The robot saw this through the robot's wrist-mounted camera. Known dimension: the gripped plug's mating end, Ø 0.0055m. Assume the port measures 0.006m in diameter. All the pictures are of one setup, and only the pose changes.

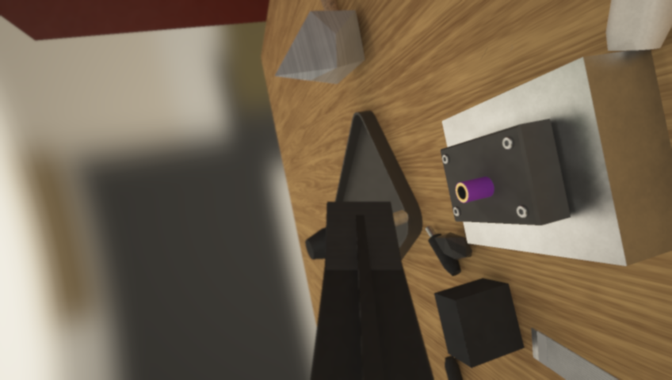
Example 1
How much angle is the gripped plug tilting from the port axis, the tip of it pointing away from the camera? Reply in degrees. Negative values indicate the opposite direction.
8

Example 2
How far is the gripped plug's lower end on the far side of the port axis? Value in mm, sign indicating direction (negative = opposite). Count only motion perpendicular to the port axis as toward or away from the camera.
8.0
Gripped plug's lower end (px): (405, 215)
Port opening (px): (461, 192)

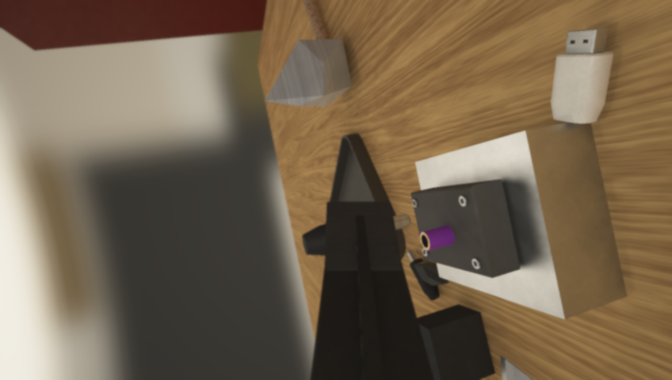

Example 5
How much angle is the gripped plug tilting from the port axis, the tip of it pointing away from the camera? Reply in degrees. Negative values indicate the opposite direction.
0

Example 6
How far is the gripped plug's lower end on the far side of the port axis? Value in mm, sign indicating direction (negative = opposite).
-13.0
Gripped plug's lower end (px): (408, 219)
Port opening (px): (424, 241)
